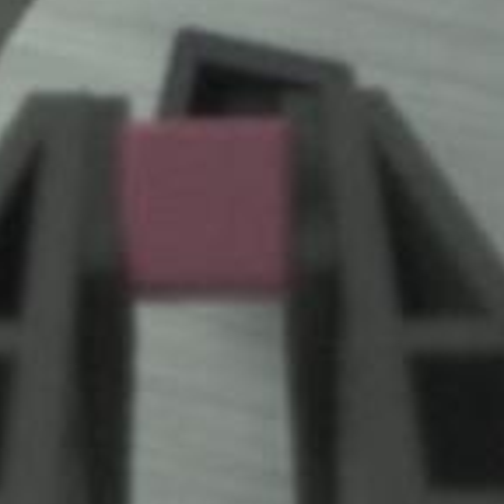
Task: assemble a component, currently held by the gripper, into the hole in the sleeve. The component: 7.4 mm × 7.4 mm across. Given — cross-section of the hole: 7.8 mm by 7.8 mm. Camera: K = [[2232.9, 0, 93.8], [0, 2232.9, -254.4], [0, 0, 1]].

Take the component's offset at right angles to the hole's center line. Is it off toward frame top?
No
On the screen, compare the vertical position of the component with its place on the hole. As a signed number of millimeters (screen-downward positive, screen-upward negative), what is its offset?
+6.6 mm
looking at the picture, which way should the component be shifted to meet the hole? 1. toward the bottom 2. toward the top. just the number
2
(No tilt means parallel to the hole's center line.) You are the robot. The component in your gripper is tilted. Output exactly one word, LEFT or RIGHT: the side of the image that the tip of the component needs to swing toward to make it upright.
RIGHT
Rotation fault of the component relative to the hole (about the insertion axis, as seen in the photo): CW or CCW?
CCW
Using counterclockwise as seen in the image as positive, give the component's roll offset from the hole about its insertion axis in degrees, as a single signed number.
15
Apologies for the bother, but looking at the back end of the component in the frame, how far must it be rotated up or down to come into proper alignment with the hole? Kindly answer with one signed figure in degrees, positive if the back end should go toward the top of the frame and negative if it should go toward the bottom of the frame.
+2°
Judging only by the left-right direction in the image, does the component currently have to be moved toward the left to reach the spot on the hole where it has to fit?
No
